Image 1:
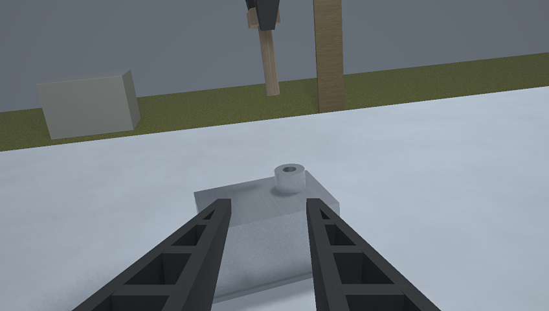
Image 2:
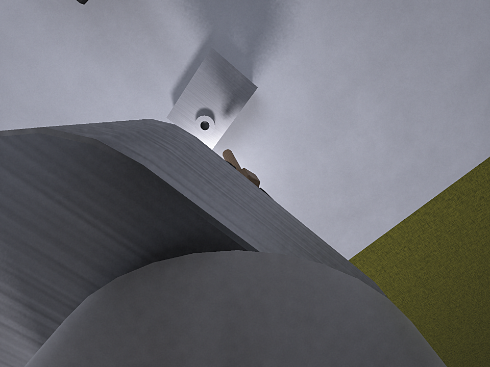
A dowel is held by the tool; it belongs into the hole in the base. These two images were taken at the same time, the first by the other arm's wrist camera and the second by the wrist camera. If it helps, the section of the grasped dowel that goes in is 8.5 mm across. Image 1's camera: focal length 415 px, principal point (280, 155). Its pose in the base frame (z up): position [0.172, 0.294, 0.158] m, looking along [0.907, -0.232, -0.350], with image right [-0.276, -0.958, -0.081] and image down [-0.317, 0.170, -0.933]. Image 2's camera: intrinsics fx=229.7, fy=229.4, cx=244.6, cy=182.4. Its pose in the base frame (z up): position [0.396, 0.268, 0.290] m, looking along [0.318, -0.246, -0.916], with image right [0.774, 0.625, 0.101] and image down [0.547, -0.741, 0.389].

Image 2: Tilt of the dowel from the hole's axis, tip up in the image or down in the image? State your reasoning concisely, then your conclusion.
Tip at (227, 153)
20 mm back along its center line: (233, 164)
If it were straight, that would be at (228, 160)
The difference has a component of 4.3 px down in the image
At about 1.23 px/mm, that's 4.3 / 1.23 = 3.5 mm
Its tail end leans asin(3.5 / 20) = 10° that way, so its tip points up in the image
=> up
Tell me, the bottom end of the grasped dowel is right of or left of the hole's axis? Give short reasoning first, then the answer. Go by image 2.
Tip at (227, 153), hole at (204, 125)
Gap along the axis ≈ 43.1 mm
Pushed straight in, it lands at (226, 142)
Its miss has a component of 20.3 px right
Scale that way ≈ 1.01 px/mm
Offset = 20.3 / 1.01 = 20.1 mm
=> right
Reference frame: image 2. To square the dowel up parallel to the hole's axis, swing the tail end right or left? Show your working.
Tip at (227, 153)
20 mm back along its center line: (233, 164)
If it were straight, that would be at (228, 160)
The difference has a component of 4.8 px right
At about 1.29 px/mm, that's 4.8 / 1.29 = 3.7 mm
Its tail end leans asin(3.7 / 20) = 11° that way, so its tip points left
=> left
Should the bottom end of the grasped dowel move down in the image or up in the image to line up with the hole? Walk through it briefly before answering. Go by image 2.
Tip at (227, 153), hole at (204, 125)
Gap along the axis ≈ 43.1 mm
Pushed straight in, it lands at (226, 142)
Its miss has a component of 17.0 px down in the image
Scale that way ≈ 1.0 px/mm
Offset = 17.0 / 1.0 = 17.0 mm
=> up
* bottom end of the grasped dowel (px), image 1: (273, 94)
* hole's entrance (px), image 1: (289, 169)
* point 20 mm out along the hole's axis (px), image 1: (287, 139)
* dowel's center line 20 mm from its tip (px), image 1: (269, 64)
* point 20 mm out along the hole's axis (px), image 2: (203, 129)
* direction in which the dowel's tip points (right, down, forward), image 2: [-0.28, -0.53, 0.80]
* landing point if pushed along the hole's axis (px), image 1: (278, 156)
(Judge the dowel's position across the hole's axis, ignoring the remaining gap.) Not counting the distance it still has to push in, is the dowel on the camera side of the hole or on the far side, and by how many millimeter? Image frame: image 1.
On the far side, 25.6 mm.
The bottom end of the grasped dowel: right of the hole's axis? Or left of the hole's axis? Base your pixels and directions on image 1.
left
